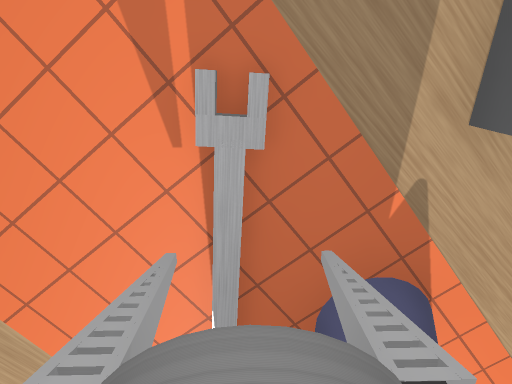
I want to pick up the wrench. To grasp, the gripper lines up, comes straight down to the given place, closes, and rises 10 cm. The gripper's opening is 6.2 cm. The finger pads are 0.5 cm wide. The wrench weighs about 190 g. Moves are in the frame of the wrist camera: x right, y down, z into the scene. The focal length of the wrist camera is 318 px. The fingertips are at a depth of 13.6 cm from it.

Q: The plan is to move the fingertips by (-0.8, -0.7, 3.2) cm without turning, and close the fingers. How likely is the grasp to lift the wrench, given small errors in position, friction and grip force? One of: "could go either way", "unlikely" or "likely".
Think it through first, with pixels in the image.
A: Open fingertips: (175, 231) and (293, 229)
Their height above the table: 0.5 cm
Way in: clear.
The fingers overlap it by 0.4 cm from their tips.
Width at the pads: 1.4 cm
Once gripped, the pads press on it head-on.
Weight: about 190 g
Center of mass: (227, 230), 0.0 cm horizontally from the middle of where it's gripped
The pads can hold that.
Answer: likely
